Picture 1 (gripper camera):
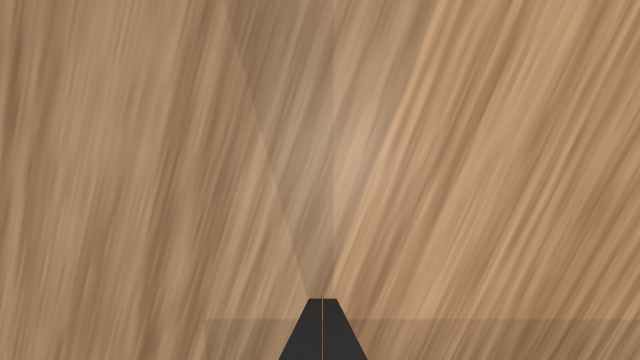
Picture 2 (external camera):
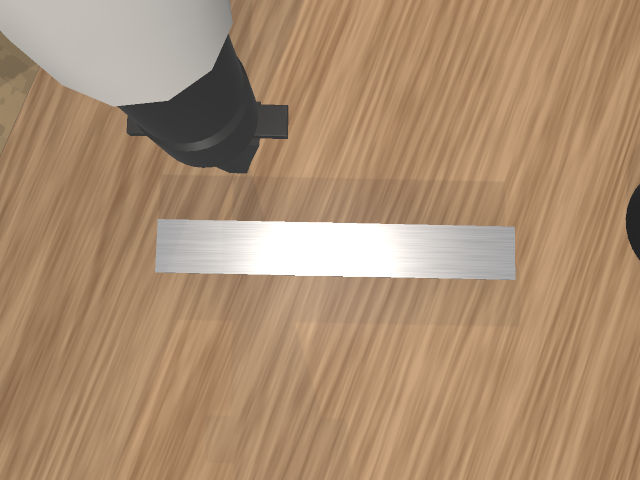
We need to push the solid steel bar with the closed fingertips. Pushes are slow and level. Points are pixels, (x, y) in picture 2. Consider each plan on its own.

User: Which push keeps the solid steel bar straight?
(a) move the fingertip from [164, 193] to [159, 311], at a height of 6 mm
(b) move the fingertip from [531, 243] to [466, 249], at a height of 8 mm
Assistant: (b)

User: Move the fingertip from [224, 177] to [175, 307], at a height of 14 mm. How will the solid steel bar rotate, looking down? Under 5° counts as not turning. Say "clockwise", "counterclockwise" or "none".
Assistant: counterclockwise

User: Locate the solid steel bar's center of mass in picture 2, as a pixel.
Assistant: [335, 250]
